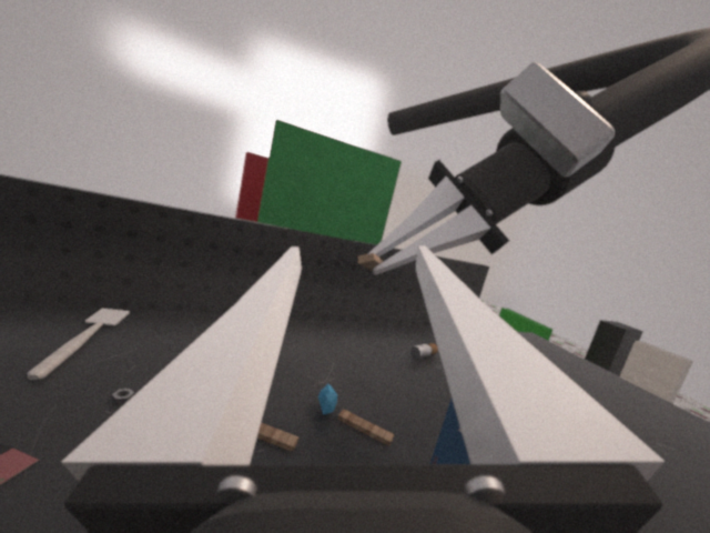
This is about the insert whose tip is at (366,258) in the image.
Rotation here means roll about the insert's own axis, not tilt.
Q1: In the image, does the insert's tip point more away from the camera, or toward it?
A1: toward

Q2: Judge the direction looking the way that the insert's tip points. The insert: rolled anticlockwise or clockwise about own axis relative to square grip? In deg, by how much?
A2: 23.1° anticlockwise

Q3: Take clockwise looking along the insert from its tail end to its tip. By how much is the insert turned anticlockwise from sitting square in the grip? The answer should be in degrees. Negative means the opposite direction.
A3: 23.1

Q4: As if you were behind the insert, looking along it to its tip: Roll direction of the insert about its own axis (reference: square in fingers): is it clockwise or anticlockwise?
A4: anticlockwise
